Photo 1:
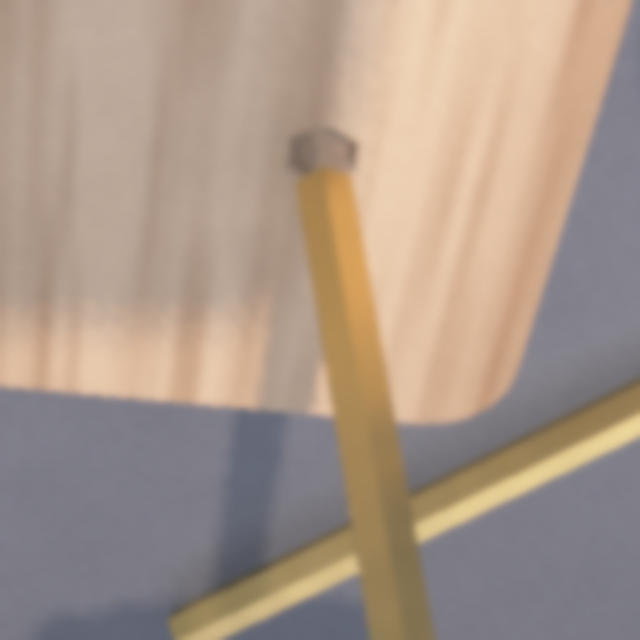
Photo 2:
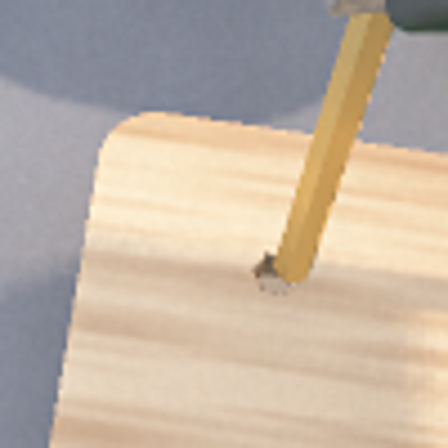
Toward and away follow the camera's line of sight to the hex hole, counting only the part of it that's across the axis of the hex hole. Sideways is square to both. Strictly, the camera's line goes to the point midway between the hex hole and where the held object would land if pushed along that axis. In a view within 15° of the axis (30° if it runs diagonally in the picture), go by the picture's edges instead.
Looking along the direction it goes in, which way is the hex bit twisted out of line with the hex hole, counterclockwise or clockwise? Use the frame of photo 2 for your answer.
It's twisted 13° counterclockwise out of line.

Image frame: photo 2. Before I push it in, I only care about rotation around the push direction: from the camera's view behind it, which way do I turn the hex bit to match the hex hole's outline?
Clockwise

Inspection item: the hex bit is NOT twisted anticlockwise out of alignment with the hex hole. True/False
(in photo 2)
False

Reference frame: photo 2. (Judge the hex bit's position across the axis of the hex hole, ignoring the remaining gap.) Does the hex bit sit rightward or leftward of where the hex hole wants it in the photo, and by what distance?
Rightward, 1.2 mm

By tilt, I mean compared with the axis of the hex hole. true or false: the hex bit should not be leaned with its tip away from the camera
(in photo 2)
false
